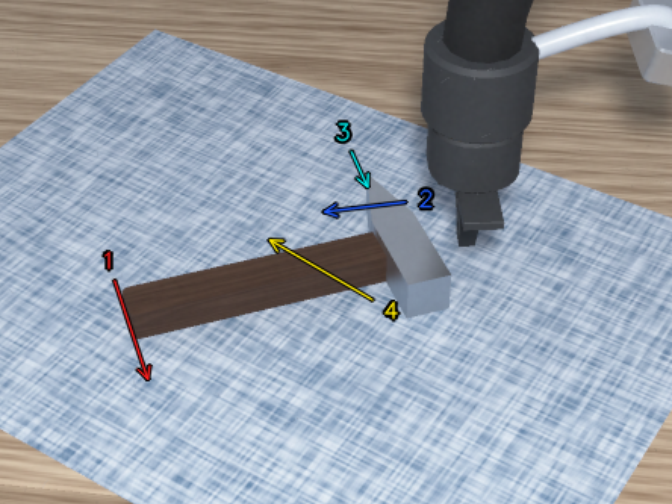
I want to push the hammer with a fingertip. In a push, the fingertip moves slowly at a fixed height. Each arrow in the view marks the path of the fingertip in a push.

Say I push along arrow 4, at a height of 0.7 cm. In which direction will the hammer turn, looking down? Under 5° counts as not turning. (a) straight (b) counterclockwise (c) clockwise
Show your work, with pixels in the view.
The push goes from [372, 299] to [270, 240].
In the view, it goes mostly left.
The center of mass is at [389, 254]. Projected to the push's height, it's at [388, 262].
The push's line passes below the center of mass.
Pushing left, below the center of mass, turns it clockwise.
Answer: c
